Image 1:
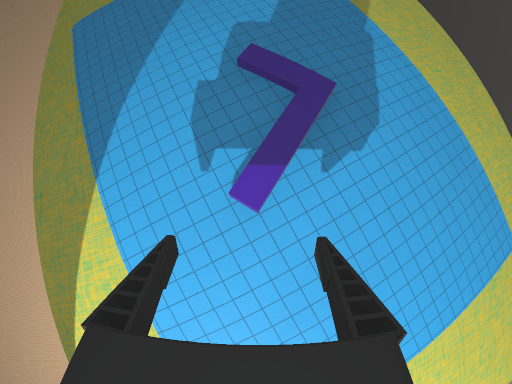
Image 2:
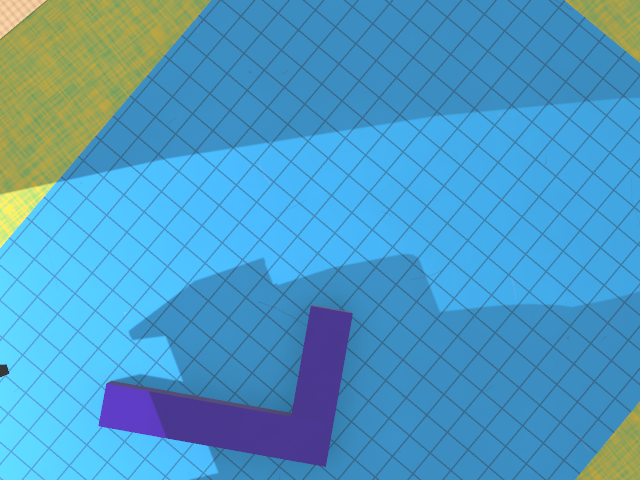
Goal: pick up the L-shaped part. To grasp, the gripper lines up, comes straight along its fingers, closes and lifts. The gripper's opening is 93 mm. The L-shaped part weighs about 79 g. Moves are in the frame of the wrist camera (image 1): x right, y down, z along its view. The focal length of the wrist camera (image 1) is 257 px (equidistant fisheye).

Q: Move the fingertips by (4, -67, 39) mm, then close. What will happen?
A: The fingers miss it, and close on air.

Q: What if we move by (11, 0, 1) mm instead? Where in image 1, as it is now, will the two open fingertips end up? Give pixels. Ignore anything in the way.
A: (193, 245) and (331, 245)

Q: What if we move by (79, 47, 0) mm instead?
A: (291, 310) and (406, 298)

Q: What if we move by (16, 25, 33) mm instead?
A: (210, 267) and (324, 267)

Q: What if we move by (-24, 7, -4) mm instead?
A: (143, 253) and (279, 258)
